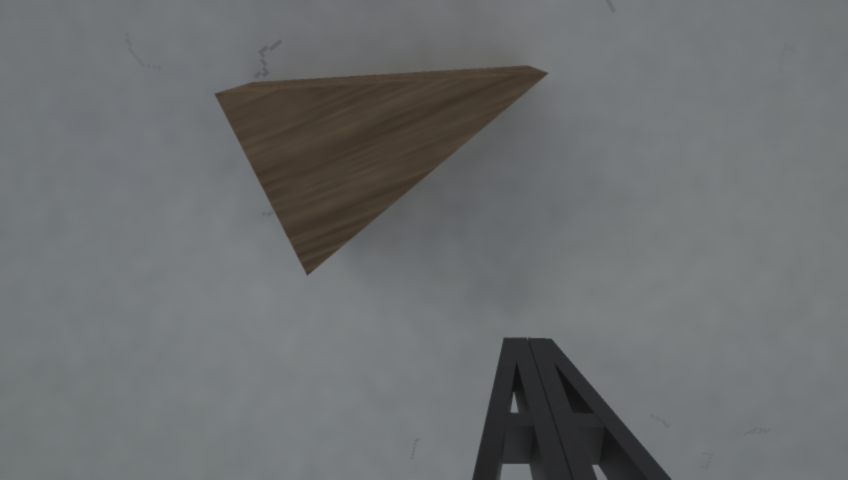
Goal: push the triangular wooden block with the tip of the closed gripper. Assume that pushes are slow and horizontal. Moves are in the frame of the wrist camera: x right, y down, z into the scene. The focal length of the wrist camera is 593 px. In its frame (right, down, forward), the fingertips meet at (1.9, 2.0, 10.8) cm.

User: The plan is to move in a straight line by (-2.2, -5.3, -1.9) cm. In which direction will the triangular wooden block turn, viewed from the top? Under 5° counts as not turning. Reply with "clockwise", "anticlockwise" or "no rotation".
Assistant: anticlockwise

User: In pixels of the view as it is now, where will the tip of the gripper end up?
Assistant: (402, 22)

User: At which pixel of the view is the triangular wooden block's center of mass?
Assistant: (361, 140)
